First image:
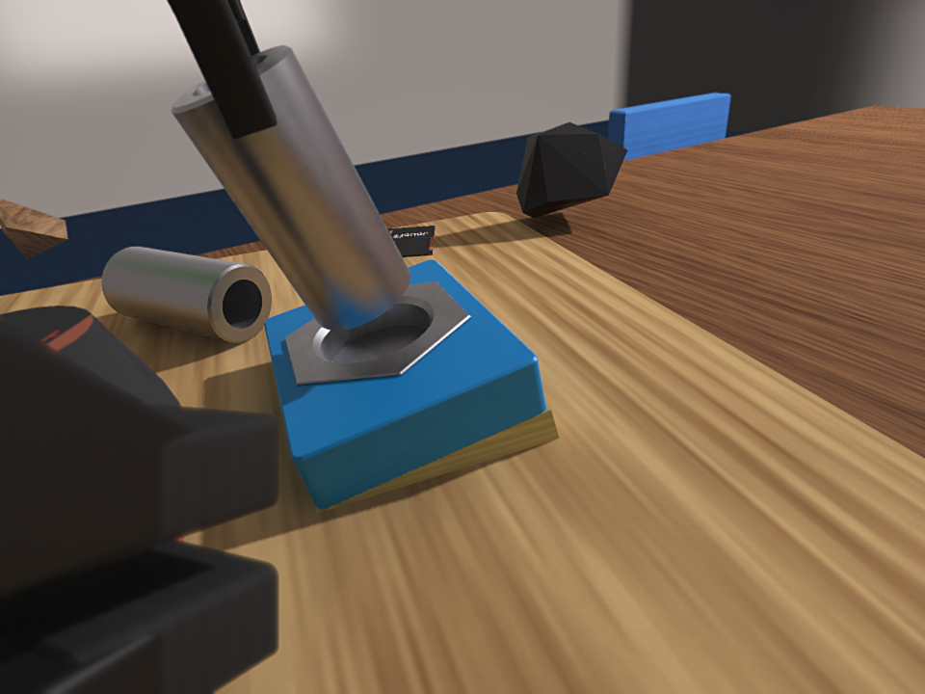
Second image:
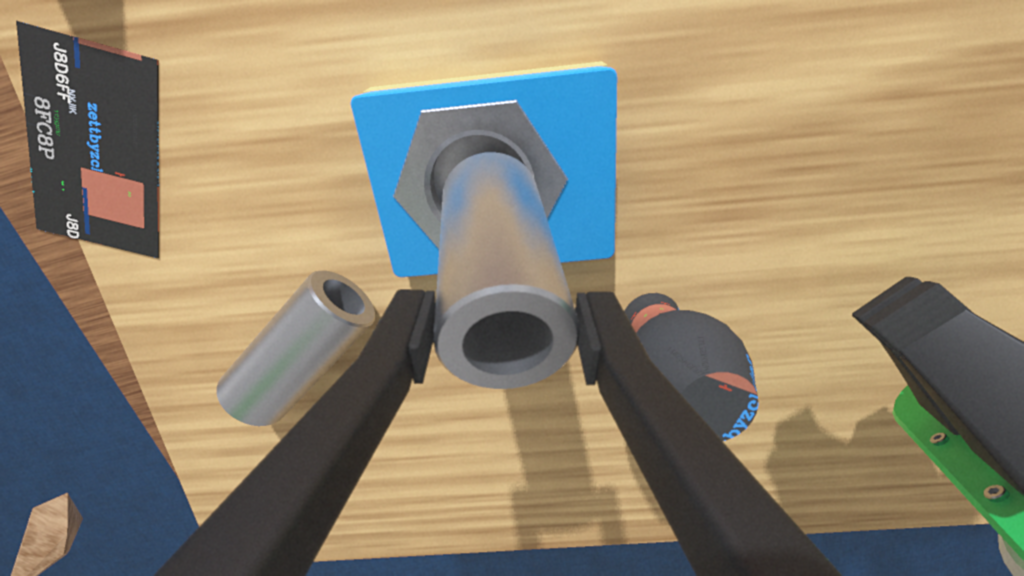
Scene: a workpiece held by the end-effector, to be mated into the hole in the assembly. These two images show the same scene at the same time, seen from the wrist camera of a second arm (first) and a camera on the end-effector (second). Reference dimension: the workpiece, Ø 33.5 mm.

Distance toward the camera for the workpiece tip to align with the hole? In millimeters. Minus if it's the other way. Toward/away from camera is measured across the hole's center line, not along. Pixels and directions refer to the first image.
-5
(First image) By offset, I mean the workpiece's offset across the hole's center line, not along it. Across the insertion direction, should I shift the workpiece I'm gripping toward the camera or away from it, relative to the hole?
I should shift it away from the camera.
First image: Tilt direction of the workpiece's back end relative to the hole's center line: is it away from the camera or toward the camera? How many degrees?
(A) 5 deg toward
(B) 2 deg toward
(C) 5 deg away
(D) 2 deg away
A
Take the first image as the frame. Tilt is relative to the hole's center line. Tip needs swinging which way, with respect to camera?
Toward the camera.
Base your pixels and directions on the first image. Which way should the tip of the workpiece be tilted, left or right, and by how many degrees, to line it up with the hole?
Left, 11 degrees
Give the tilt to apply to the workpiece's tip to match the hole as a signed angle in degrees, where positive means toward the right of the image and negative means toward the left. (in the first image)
-11°
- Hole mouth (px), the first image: x=373, y=326
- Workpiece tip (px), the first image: x=362, y=294
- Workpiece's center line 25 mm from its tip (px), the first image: x=323, y=229
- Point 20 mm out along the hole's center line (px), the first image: x=355, y=274
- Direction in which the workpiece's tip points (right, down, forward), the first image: [0.36, 0.71, 0.60]
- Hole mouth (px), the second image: x=479, y=188
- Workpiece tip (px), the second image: x=490, y=198
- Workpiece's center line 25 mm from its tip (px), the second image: x=495, y=236
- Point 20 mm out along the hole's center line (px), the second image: x=476, y=204
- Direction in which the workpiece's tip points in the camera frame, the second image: [-0.09, -0.63, 0.77]
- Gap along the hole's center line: 14 mm
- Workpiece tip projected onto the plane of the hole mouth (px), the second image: x=491, y=187
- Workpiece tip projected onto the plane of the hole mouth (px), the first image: x=376, y=332
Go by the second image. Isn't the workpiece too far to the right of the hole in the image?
Yes
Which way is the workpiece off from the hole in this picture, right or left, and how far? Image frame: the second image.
Right, 5 mm
